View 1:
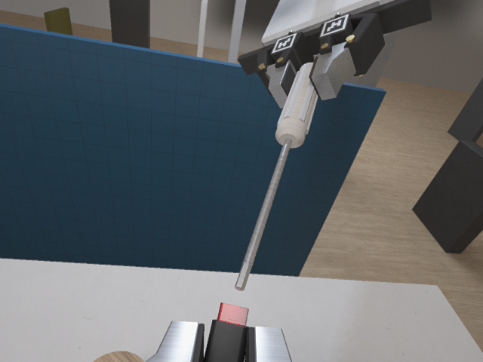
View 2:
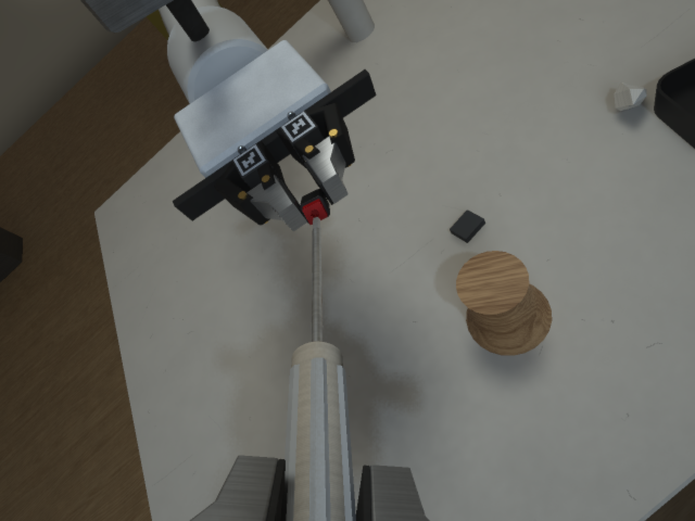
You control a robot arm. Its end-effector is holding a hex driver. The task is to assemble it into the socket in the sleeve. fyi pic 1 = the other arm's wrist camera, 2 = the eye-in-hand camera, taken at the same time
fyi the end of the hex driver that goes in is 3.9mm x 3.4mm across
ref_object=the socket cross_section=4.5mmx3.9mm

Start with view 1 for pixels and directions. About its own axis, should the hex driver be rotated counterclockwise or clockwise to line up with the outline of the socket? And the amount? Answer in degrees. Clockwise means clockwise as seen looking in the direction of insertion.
Unclear from this view: probably between 20 degrees clockwise and 12 degrees counterclockwise. I'd look again from closer, or from another side.

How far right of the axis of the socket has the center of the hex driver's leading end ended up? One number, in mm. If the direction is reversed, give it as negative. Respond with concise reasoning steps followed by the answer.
Tip at (239, 289), socket at (235, 305)
Gap along the axis ≈ 5.8 mm
Pushed straight in, it lands at (235, 306)
Its miss has a component of 0.6 px right
Scale that way ≈ 2.78 px/mm
Offset = 0.6 / 2.78 = 0.2 mm
Final answer: +0.2

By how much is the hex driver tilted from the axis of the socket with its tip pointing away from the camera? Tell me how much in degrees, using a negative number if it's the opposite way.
-13

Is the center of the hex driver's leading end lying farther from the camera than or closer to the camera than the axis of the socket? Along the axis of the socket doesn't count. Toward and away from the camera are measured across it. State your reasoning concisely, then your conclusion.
View 1: tip at (239, 289), socket at (235, 305)
View 2: tip at (316, 220), socket at (314, 213)
Let g be the gap along the axis, d the offset away from view 1's camera, and s the offset to the right in view 1
s ≈ 0.2 mm
In view 1 it looks 5.8 mm out along the axis: 1.0 g - 0.02 d = 5.8
In view 2 it looks 3.2 mm out along the axis: 0.25 g + 0.78 d + 0.57 s = 3.2
Solving: g = 5.8 mm, d = 2.1 mm
Final answer: farther
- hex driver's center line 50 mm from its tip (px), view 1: (272, 187)
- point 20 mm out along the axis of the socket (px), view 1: (246, 250)
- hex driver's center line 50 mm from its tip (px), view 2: (316, 286)
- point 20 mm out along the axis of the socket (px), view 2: (314, 224)
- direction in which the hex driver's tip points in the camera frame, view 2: [-0.06, -0.59, 0.81]
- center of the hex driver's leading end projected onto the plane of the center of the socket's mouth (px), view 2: (316, 217)

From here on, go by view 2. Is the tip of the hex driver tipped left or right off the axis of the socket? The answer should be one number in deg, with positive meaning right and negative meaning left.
0
